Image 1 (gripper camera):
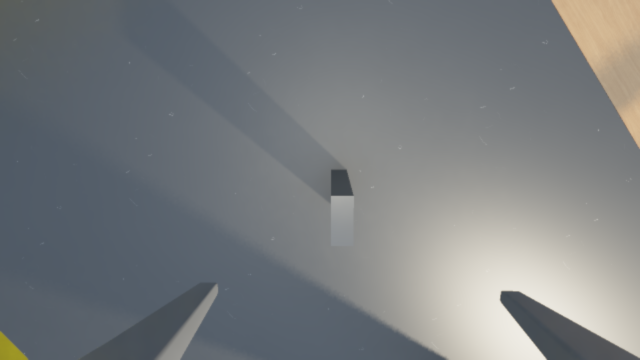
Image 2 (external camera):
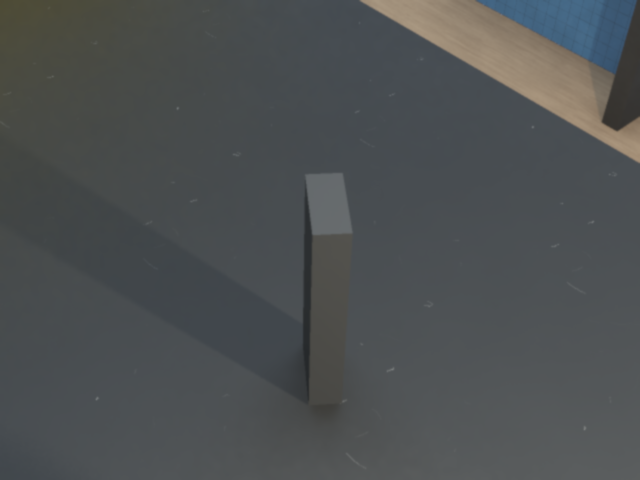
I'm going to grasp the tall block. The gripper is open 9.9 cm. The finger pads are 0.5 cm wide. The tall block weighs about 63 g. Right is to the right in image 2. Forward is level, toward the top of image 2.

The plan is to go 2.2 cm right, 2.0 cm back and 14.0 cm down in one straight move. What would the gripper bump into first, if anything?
Nothing
